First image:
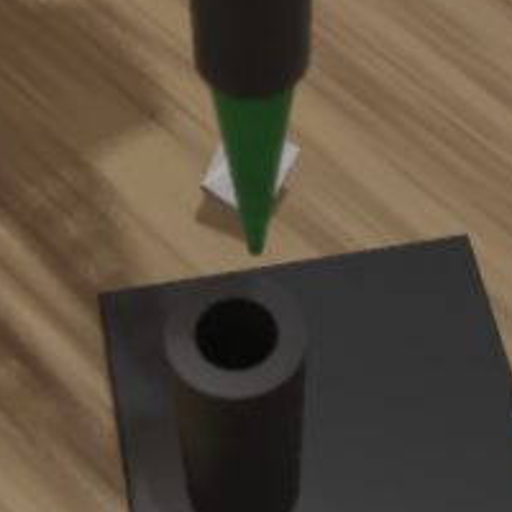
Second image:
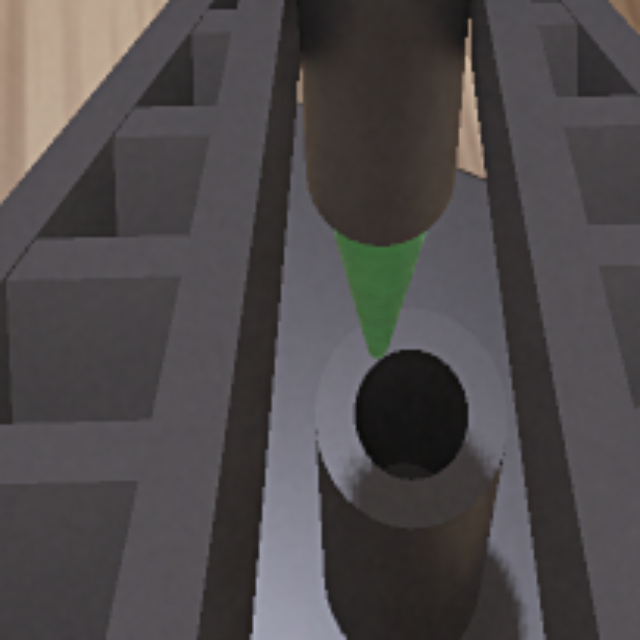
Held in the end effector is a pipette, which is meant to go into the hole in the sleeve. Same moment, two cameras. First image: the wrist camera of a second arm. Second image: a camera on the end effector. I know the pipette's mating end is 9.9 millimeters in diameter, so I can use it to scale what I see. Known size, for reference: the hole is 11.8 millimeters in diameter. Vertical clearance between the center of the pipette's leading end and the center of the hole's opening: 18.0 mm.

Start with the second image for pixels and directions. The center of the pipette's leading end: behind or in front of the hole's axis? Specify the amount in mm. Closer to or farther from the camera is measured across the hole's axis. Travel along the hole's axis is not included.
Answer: 0 mm
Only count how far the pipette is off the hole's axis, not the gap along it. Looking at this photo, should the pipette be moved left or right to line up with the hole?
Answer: It should be moved right.
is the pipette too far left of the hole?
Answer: yes
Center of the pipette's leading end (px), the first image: (255, 249)
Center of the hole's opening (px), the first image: (236, 333)
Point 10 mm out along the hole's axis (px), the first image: (234, 296)
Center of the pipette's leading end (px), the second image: (377, 346)
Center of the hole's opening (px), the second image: (411, 412)
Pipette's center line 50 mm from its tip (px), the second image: (382, 81)
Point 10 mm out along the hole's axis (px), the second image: (413, 375)
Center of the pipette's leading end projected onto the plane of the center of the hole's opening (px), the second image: (376, 415)
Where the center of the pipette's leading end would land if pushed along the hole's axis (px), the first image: (256, 320)
